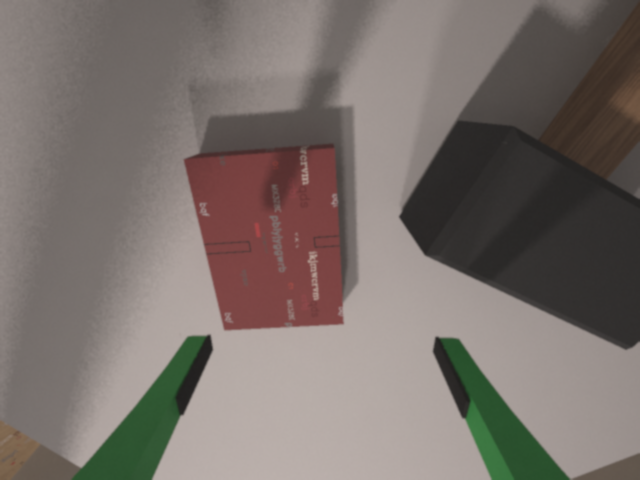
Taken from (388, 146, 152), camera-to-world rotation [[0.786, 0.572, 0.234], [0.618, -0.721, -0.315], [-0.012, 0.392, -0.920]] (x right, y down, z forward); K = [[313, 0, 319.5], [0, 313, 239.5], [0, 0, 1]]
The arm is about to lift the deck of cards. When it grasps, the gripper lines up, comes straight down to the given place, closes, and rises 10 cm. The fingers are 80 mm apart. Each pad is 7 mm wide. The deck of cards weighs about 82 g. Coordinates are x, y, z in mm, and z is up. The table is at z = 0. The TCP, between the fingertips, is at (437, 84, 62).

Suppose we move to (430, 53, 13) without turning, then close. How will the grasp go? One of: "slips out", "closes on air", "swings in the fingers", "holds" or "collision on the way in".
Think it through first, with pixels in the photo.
Open fingertips: (201, 308) and (351, 309)
Their height above the table: 13 mm
Way in: clear.
The fingers overlap it by 5 mm from their tips.
Width at the pads: 63 mm
Once gripped, the pads press on it head-on.
Weight: about 82 g
Center of mass: (275, 243), 36 mm horizontally from the middle of where it's gripped
The pads can hold that.
Answer: holds
